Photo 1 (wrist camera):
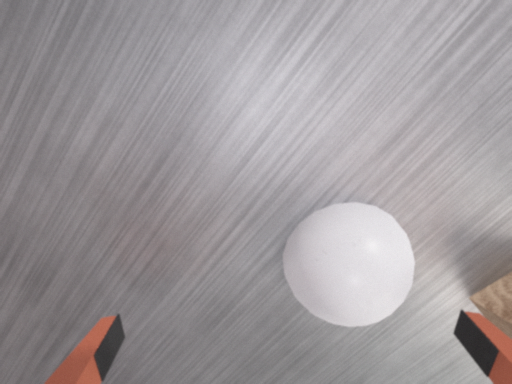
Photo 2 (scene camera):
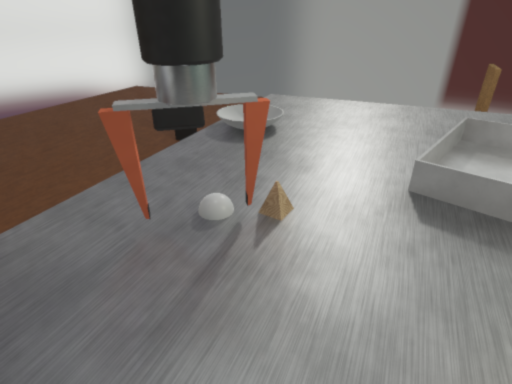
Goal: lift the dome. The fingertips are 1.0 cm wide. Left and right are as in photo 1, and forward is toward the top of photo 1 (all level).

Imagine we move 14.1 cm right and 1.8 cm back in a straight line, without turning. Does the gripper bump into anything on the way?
Yes
